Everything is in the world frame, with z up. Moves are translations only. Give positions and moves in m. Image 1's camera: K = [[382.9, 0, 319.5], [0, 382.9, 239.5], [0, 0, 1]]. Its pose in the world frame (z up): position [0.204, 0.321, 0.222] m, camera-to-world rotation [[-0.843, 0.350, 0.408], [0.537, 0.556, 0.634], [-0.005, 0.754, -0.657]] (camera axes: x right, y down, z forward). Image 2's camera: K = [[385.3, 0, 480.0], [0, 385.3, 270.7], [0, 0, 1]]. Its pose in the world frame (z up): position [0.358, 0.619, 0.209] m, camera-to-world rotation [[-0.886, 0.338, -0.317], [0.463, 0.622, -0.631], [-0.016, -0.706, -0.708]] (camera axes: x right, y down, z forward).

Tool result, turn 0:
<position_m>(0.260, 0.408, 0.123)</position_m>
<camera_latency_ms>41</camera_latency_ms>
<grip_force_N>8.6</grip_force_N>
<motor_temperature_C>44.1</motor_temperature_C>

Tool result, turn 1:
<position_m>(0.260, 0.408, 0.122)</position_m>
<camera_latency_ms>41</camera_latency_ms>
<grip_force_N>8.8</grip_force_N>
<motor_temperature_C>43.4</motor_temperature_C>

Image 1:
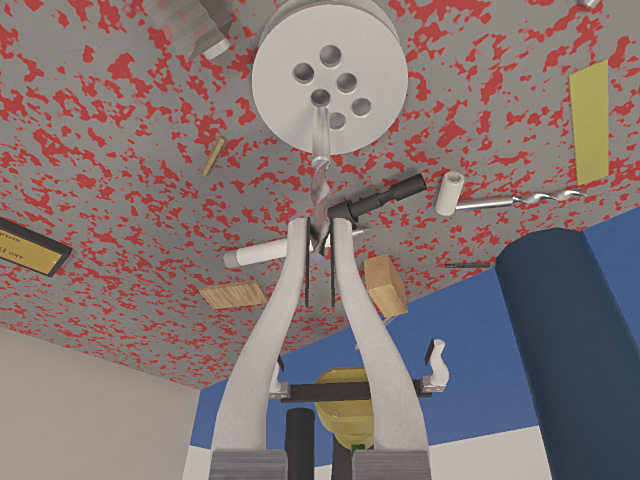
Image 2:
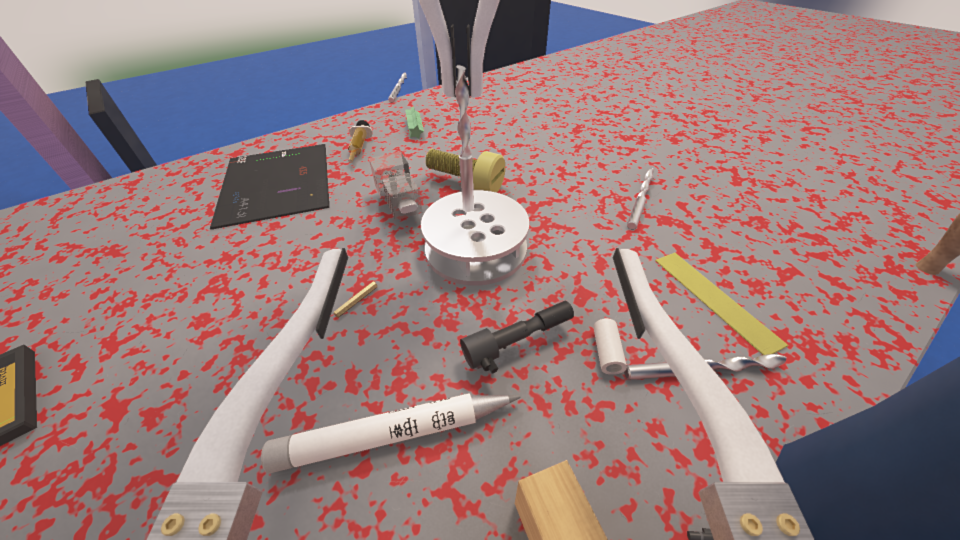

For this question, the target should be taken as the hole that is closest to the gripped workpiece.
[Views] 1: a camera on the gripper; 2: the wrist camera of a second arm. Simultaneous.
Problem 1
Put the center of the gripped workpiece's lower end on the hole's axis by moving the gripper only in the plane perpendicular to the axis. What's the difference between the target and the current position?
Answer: (0.001, 0.000, 0.000)

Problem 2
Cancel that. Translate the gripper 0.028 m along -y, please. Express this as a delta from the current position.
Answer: (0.000, -0.028, 0.000)

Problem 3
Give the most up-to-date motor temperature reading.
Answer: 43.4 C
